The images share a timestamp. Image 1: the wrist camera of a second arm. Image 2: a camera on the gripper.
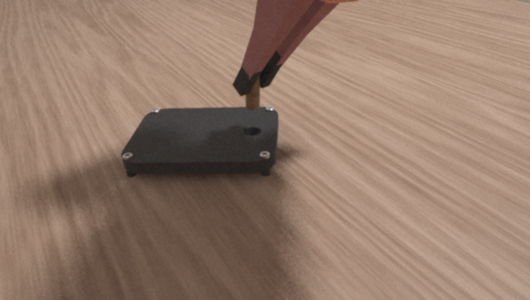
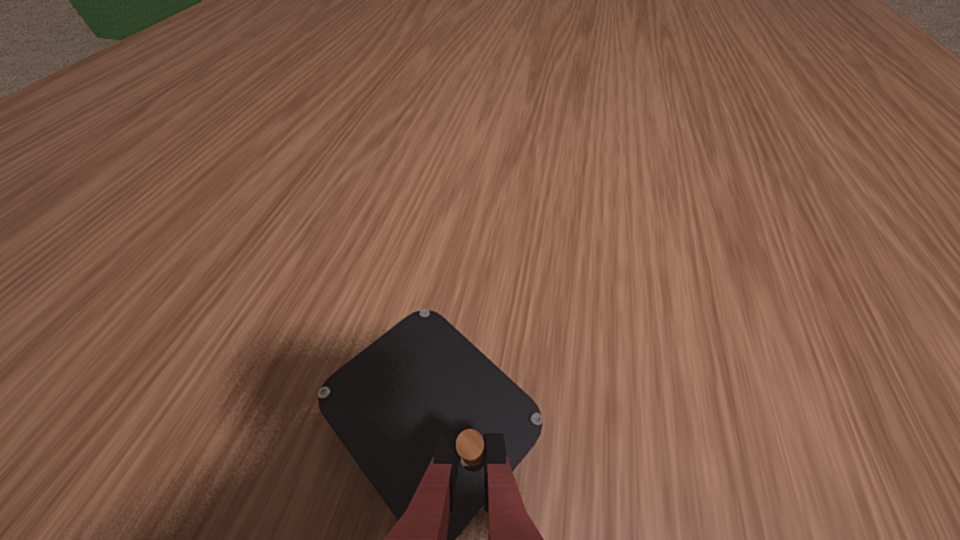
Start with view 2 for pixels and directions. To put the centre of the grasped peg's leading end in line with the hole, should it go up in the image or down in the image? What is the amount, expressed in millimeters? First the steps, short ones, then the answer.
Leading end at (472, 453), hole at (473, 456)
Gap along the axis ≈ 16.1 mm
Pushed straight in, it lands at (473, 461)
Its miss has a component of 4.2 px down in the image
Scale that way ≈ 2.8 px/mm
Offset = 4.2 / 2.8 = 1.5 mm
Final answer: 1.5 mm up
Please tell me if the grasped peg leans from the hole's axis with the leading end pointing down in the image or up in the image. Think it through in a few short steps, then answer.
Leading end at (472, 453)
30 mm back along its center line: (469, 444)
If it were straight, that would be at (470, 433)
The difference has a component of 10.8 px down in the image
At about 3.76 px/mm, that's 10.8 / 3.76 = 2.9 mm
Its rear end leans asin(2.9 / 30) = 6° that way, so its leading end points up in the image
Final answer: up
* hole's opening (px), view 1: (252, 131)
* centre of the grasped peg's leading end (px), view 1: (252, 106)
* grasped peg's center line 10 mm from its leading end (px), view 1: (252, 90)
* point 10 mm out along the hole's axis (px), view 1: (251, 115)
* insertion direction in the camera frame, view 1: [0.04, 0.87, 0.49]
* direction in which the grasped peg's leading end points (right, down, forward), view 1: [-0.02, 0.83, 0.56]
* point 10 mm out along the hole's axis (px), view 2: (473, 452)
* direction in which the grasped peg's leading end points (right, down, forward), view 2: [0.00, 0.51, 0.86]
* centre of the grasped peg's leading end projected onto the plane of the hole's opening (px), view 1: (254, 132)
